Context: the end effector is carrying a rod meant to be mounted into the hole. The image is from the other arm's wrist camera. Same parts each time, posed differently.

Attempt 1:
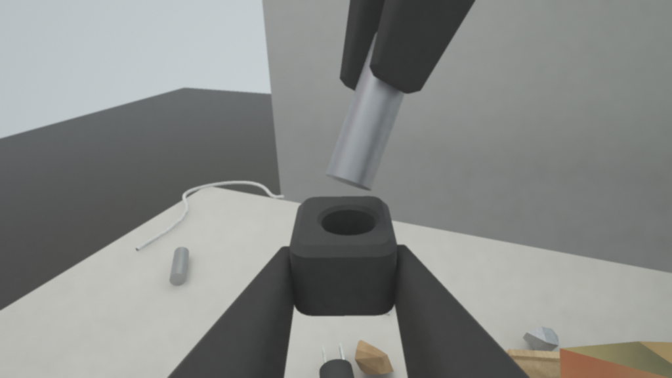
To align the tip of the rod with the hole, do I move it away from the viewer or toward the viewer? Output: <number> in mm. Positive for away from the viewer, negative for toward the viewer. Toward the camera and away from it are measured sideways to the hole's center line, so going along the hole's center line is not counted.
-2.1

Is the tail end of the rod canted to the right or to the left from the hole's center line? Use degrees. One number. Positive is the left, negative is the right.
-20

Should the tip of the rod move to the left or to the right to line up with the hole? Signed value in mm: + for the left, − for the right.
0.1
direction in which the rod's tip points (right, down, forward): [-0.33, 0.94, -0.07]

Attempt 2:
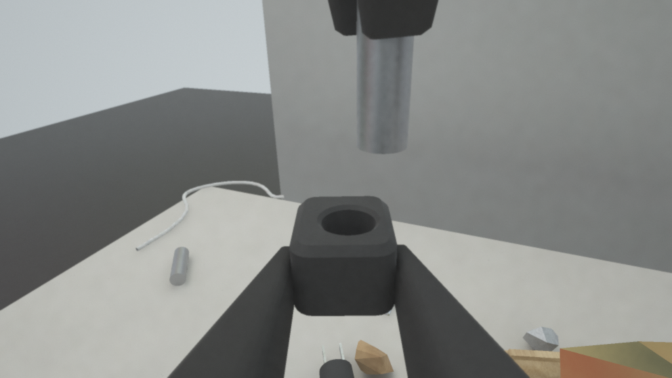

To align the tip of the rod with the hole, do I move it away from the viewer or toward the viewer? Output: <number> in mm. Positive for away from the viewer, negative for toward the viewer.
-3.2

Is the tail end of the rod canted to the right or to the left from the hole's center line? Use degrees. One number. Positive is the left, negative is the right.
0

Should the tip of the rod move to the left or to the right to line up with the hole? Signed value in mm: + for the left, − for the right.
9.6
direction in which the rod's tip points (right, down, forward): [0.02, 0.91, 0.41]
